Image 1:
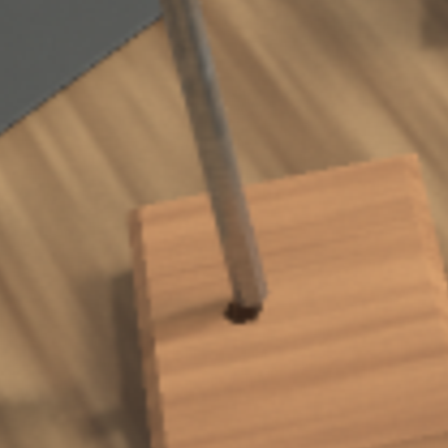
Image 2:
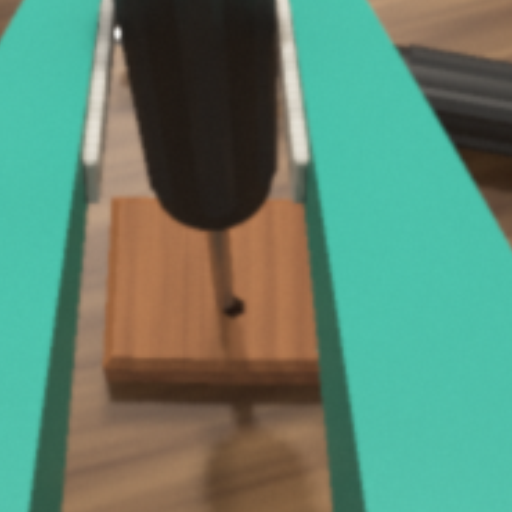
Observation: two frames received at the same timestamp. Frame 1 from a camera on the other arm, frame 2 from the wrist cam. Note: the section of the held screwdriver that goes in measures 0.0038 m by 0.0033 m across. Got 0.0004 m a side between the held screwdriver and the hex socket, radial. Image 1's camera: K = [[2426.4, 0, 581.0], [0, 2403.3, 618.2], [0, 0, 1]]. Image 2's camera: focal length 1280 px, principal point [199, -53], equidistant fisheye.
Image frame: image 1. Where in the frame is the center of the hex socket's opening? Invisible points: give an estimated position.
[243, 311]

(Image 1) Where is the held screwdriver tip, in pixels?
[252, 298]

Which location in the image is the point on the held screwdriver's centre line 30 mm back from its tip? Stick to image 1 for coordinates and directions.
[196, 70]

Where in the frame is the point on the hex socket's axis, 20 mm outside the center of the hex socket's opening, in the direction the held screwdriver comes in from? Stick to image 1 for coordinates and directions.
[203, 170]

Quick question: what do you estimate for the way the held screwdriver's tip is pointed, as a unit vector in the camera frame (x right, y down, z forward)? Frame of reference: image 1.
[0.09, 0.68, 0.73]

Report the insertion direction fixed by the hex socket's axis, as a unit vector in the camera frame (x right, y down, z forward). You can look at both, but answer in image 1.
[0.10, 0.64, 0.76]

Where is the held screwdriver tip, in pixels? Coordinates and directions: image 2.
[224, 300]

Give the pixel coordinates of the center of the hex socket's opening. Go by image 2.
[233, 307]

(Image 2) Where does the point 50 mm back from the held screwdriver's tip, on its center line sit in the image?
[212, 183]

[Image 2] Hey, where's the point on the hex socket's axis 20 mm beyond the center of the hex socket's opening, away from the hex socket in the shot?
[236, 268]

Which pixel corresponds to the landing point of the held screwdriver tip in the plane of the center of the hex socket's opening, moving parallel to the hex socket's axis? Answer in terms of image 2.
[224, 300]

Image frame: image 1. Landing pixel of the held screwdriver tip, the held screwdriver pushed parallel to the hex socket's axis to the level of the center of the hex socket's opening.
[252, 299]

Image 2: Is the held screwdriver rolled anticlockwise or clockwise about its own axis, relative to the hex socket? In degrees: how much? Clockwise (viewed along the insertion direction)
Can't tell exactly from this view: probably between 21 deg clockwise and 10 deg anticlockwise. I'd look again from closer, or from another side.

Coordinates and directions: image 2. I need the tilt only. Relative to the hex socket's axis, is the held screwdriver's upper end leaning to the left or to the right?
Left

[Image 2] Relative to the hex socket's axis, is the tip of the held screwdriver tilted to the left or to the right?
Right

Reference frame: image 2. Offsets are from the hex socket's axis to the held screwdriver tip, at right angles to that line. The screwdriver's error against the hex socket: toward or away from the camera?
Away

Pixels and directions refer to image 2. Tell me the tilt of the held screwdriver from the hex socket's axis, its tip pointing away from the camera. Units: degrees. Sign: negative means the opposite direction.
-1

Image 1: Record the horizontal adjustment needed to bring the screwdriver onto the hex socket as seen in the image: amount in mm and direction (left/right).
1 mm left

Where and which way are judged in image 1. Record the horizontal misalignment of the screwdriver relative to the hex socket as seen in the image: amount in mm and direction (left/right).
1 mm right
